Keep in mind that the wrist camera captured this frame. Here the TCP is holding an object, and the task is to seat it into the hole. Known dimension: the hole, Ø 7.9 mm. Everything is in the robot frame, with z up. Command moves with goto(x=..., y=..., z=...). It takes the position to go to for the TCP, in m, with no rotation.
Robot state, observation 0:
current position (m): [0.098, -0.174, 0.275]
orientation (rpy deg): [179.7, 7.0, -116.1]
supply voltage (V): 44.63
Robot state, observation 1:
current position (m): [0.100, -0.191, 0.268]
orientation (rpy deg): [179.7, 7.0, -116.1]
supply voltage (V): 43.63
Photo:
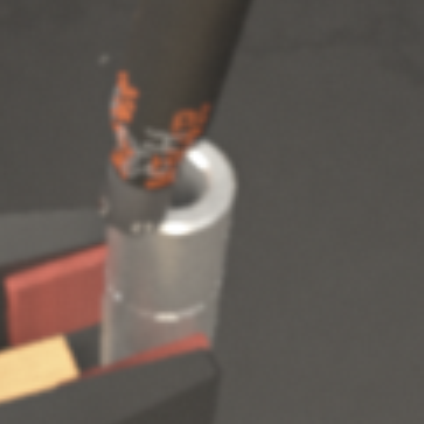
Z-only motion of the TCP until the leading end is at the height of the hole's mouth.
goto(x=0.100, y=-0.191, z=0.266)
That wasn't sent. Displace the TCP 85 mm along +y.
goto(x=0.100, y=-0.106, z=0.268)
